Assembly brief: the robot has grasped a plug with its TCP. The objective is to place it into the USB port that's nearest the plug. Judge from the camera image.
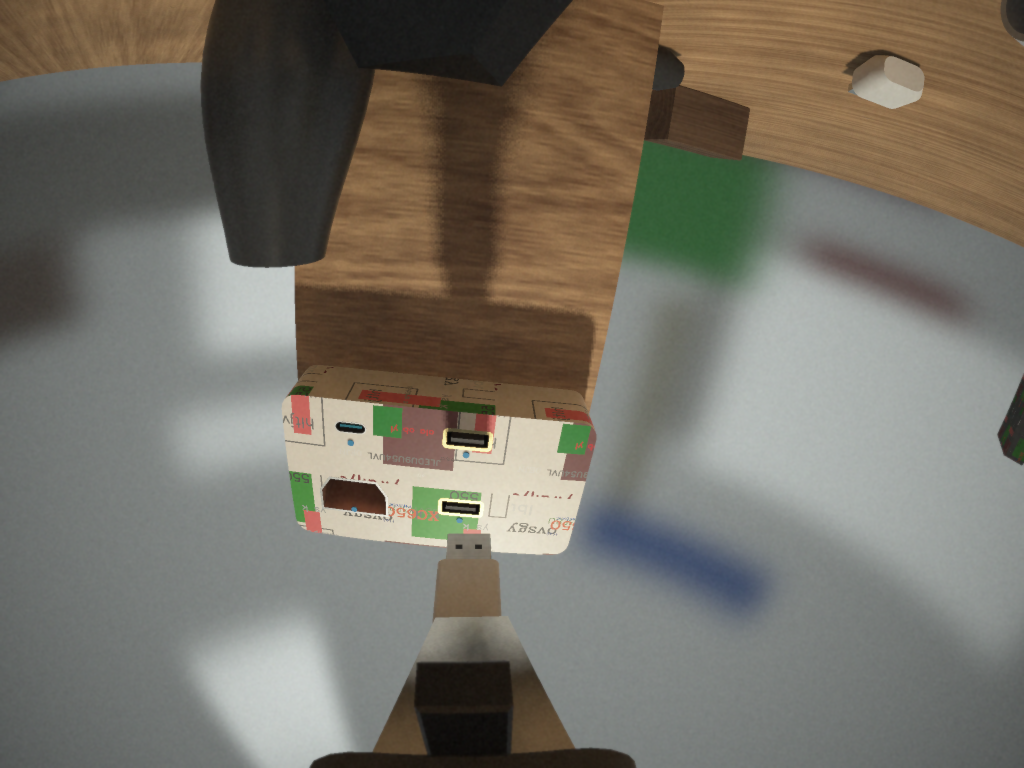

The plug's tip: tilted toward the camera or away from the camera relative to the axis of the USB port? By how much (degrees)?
3 degrees away
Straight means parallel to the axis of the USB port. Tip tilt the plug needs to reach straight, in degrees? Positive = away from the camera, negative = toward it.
-3°
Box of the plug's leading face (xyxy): [447, 533, 490, 544]
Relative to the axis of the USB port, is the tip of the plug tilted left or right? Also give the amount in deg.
0 degrees
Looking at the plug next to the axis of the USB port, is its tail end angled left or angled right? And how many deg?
0 degrees
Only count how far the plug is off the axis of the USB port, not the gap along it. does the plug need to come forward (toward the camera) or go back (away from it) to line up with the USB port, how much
back, 4.6 mm
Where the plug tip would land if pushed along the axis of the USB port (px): (470, 497)
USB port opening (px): (460, 508)
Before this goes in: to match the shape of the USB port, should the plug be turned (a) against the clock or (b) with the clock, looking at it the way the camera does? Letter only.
b
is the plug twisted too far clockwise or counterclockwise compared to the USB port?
counterclockwise
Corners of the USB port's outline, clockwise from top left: (441, 500), (480, 504), (479, 515), (441, 511)
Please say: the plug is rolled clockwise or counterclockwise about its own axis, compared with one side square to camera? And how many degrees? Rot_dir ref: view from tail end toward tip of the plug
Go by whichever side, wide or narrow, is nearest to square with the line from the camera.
3 degrees counterclockwise
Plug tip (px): (469, 539)
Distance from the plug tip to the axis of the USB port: 5.5 mm
